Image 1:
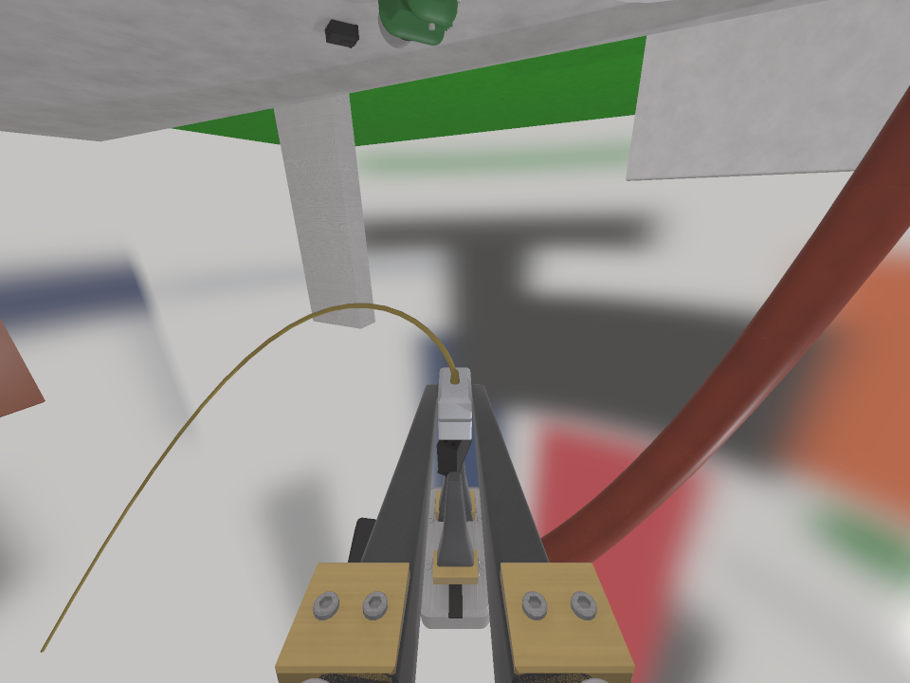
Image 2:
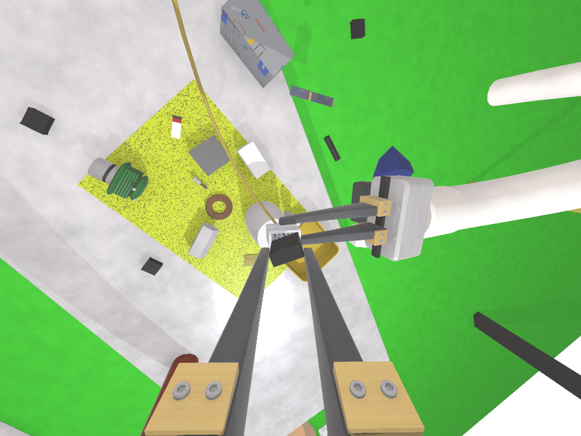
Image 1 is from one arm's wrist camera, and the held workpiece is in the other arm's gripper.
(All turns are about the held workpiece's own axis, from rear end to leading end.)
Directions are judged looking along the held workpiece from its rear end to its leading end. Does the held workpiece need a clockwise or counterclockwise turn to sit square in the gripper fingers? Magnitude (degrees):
clockwise, 21°
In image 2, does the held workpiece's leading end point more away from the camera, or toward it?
away
